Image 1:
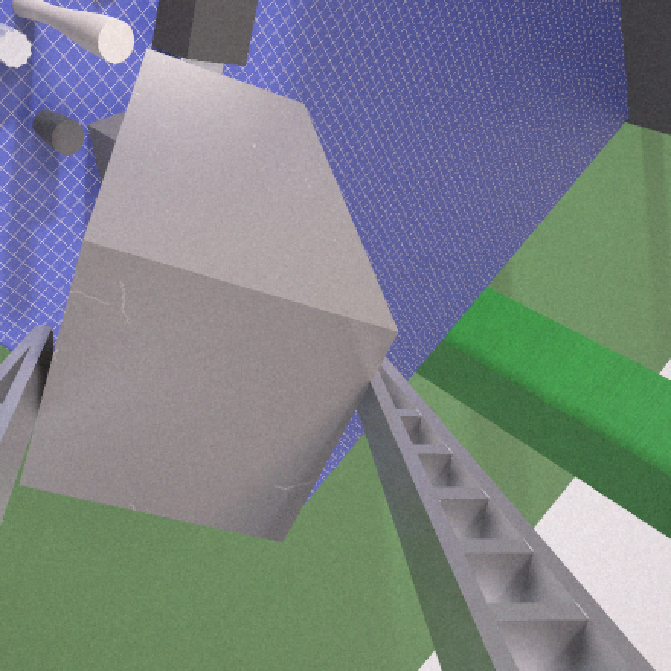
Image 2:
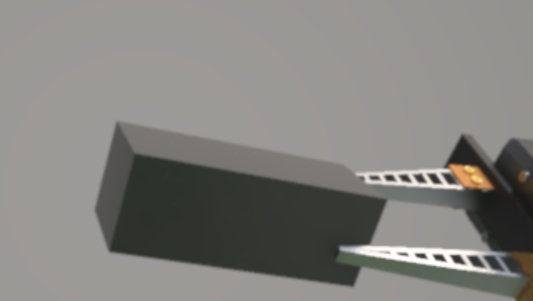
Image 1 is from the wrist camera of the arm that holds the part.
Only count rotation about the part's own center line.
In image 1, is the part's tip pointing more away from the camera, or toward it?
away

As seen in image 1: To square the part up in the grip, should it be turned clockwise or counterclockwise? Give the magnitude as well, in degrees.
counterclockwise, 17°

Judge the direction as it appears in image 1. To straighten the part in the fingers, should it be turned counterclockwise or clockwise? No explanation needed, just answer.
counterclockwise

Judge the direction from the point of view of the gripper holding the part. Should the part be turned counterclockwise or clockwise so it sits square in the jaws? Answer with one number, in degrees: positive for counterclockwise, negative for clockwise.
17
